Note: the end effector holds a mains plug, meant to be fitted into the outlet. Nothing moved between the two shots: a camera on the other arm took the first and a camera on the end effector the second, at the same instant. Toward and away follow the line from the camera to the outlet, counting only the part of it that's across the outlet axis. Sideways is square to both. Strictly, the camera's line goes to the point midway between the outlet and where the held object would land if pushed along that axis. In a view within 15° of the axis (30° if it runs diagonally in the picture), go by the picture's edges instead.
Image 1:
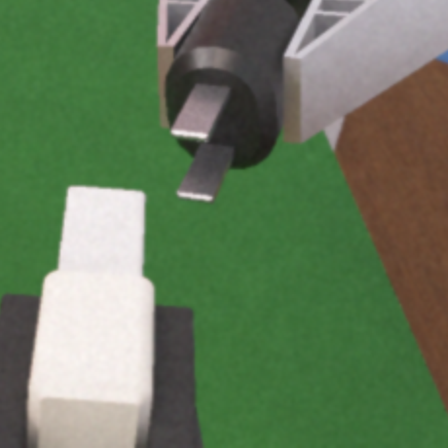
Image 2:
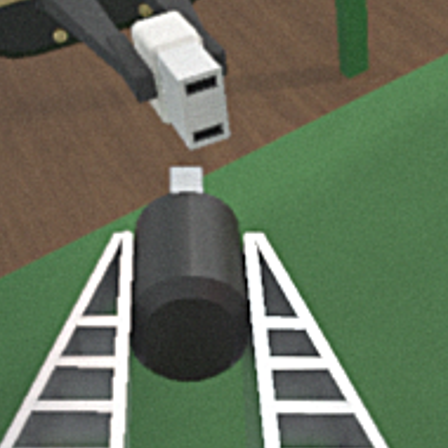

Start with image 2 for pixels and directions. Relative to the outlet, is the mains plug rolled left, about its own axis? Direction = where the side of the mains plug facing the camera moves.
No
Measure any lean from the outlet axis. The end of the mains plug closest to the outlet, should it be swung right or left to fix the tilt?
It should be swung left.
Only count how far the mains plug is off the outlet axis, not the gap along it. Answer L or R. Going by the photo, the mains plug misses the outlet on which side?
L
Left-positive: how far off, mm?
14.6 mm
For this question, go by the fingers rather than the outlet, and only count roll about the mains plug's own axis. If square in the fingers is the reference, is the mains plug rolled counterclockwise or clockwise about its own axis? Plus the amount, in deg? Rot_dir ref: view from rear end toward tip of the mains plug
0°
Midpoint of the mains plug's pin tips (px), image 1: (191,168)
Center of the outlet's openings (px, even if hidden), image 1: (102,239)
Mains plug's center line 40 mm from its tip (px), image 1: (249,49)
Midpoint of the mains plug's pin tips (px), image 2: (185,193)
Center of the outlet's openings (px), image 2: (204,109)
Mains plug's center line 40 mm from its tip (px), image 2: (189,323)
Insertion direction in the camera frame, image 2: [-0.31, -0.62, 0.72]
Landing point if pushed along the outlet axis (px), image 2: (153,144)
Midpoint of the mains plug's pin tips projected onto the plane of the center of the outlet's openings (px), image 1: (194,270)
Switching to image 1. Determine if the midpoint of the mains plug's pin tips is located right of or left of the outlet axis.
Right
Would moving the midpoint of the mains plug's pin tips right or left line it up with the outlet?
Left
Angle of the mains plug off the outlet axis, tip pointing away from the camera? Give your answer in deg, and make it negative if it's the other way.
-1
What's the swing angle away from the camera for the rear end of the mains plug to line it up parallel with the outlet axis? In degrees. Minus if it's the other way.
-1
